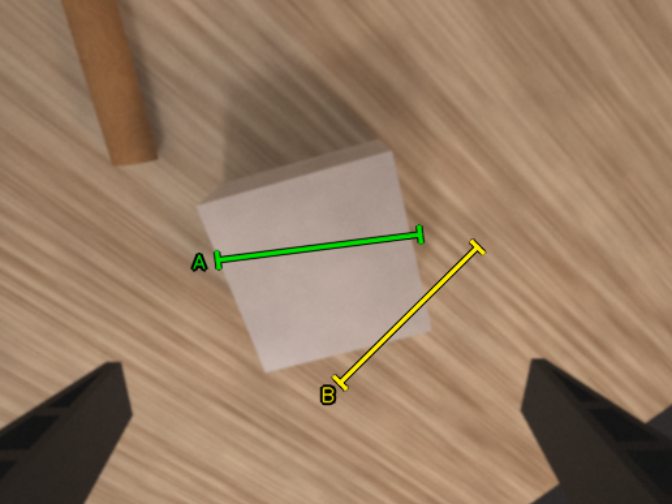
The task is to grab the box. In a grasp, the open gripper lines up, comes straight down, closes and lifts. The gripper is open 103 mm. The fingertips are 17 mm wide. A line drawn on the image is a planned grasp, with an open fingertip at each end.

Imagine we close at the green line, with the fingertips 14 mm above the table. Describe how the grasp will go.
It's held firmly, and lifts cleanly.
